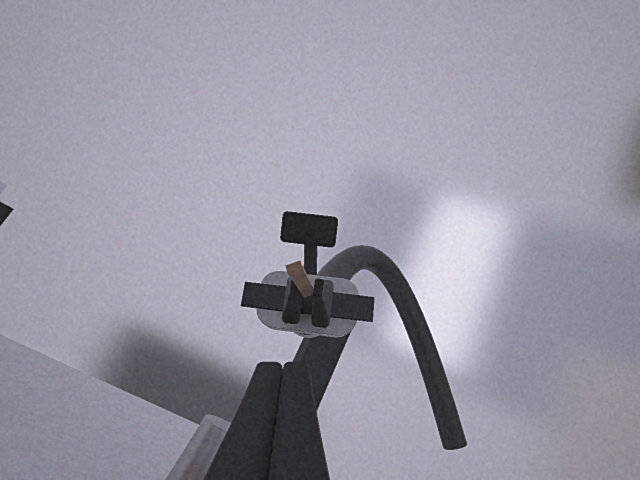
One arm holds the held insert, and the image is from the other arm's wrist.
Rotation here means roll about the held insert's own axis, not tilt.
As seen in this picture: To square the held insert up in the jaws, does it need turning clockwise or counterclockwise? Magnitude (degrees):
Clockwise, 25°

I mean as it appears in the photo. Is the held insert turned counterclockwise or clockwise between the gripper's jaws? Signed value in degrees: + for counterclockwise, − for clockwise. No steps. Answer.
+25

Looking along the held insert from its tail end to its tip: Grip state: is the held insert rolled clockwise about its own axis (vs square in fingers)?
Yes

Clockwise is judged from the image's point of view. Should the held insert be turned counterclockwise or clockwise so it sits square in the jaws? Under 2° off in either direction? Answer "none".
Clockwise
